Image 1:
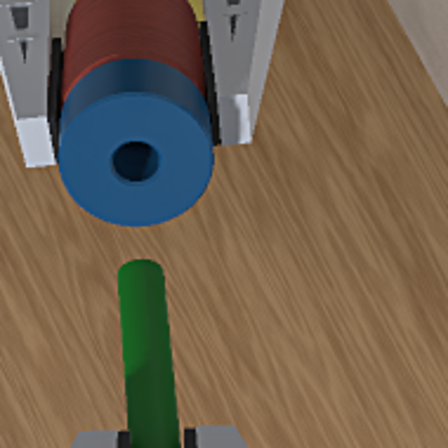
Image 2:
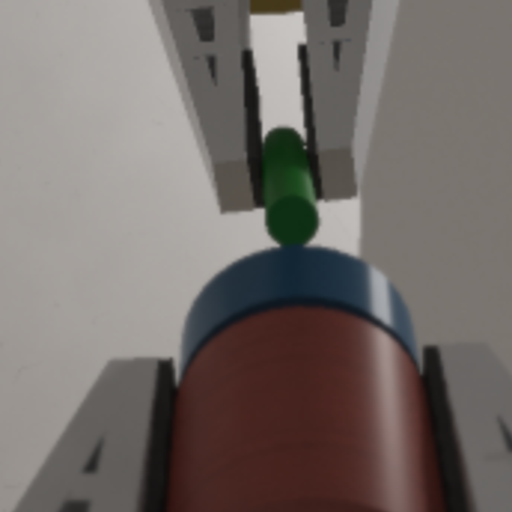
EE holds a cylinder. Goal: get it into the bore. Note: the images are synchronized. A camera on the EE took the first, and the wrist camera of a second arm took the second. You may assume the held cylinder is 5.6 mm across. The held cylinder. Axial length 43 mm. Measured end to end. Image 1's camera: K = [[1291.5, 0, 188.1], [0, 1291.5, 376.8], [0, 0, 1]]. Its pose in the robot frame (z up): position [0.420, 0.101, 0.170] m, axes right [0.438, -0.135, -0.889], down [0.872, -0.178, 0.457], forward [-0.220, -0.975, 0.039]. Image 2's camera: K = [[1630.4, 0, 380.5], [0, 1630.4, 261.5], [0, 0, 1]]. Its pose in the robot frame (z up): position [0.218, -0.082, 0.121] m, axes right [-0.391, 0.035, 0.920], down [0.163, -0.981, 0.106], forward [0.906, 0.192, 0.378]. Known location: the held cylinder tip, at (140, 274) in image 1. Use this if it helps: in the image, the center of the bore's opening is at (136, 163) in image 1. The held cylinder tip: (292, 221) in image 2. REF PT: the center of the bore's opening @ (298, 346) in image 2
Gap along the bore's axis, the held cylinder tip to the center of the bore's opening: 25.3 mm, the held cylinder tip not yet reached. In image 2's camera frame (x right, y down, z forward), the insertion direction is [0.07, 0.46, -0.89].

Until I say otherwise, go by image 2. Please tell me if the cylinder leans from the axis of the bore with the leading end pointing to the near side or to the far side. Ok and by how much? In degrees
near side, 13°

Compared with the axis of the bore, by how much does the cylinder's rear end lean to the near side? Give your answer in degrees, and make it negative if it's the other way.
-13

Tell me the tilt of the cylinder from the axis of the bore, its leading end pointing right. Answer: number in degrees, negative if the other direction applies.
+1
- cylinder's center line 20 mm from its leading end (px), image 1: (152, 412)
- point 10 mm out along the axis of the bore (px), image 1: (137, 204)
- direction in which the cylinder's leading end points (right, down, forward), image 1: [-0.09, -0.80, 0.59]
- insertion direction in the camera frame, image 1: [-0.05, -0.65, 0.76]
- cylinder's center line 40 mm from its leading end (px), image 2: (284, 152)
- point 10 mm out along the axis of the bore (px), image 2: (296, 293)
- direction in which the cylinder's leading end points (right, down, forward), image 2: [0.08, 0.24, -0.97]
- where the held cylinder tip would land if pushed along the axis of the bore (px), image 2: (297, 345)
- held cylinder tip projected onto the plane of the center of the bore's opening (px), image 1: (136, 162)
